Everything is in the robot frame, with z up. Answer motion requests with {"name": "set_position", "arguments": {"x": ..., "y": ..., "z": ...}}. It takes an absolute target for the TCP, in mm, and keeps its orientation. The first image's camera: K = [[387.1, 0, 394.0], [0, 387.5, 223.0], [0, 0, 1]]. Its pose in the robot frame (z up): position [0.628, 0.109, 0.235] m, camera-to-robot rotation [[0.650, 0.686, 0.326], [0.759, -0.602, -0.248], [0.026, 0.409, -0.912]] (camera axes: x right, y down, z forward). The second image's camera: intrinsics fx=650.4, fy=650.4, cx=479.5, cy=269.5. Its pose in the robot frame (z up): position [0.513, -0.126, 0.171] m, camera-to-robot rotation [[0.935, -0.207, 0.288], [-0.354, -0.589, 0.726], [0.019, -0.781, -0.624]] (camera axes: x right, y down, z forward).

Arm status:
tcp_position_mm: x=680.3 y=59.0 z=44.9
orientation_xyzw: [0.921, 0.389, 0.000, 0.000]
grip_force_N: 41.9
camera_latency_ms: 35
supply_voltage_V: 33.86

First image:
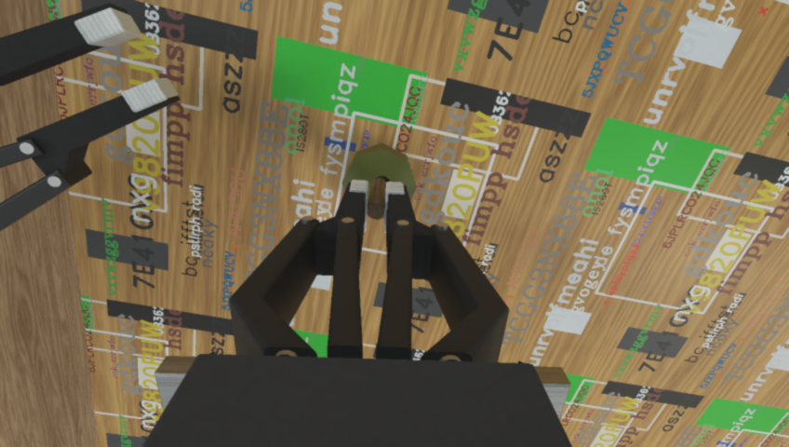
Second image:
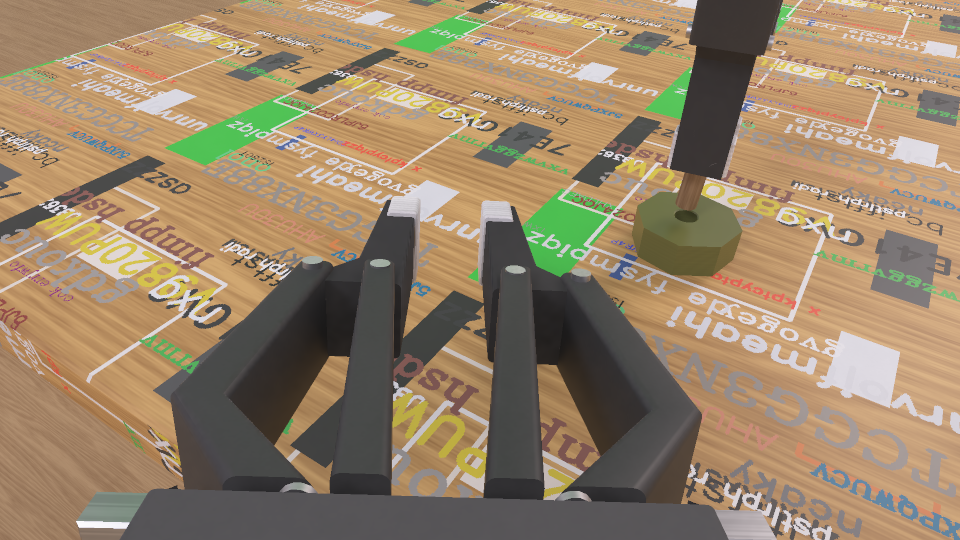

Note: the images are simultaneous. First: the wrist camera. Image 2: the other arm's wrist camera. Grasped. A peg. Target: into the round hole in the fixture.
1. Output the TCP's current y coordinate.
59.0 mm
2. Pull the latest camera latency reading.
35 ms
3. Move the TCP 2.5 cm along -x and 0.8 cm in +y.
{"name": "set_position", "arguments": {"x": 655.3, "y": 67.0, "z": 44.9}}
